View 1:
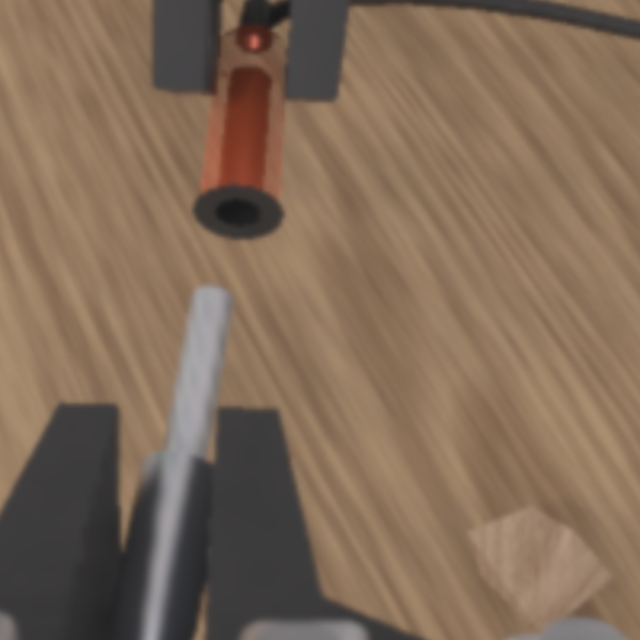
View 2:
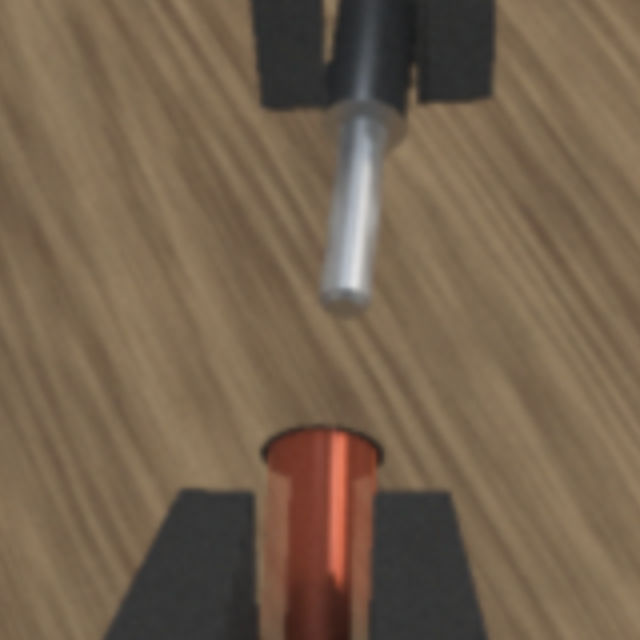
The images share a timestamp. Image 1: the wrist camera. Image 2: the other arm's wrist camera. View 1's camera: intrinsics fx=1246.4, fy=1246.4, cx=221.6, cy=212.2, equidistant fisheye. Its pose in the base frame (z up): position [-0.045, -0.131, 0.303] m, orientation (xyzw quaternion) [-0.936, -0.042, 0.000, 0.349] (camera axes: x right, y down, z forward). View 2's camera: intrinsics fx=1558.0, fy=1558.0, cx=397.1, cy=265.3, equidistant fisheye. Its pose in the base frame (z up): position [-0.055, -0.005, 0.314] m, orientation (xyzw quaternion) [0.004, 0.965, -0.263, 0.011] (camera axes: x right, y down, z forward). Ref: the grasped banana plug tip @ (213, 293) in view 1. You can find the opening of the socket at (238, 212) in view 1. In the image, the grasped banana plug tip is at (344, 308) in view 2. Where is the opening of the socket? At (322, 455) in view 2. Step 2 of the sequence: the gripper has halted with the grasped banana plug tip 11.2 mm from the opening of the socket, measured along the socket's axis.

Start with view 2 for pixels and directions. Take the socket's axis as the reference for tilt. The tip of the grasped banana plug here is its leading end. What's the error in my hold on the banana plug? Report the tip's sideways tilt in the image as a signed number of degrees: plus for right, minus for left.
-4°
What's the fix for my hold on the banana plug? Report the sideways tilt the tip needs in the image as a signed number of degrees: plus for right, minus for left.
4°
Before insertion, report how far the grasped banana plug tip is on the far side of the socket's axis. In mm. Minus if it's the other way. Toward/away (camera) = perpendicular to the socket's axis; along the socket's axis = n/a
-2.5
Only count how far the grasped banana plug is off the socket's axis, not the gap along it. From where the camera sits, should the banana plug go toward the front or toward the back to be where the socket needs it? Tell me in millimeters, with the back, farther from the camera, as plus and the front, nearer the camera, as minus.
+2.5 mm
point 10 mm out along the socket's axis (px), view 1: (230, 297)
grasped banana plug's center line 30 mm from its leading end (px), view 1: (157, 602)
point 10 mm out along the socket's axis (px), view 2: (325, 339)
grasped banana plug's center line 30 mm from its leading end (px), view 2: (375, 24)
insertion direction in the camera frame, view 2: [0.00, 0.82, -0.57]
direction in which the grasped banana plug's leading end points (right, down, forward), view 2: [-0.07, 0.81, -0.58]
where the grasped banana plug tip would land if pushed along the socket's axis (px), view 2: (341, 439)
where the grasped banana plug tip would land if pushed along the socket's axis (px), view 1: (223, 196)
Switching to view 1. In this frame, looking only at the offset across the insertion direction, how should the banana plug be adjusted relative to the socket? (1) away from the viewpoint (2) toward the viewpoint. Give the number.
1
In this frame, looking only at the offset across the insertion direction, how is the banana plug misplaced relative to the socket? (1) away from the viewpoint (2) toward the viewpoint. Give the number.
2
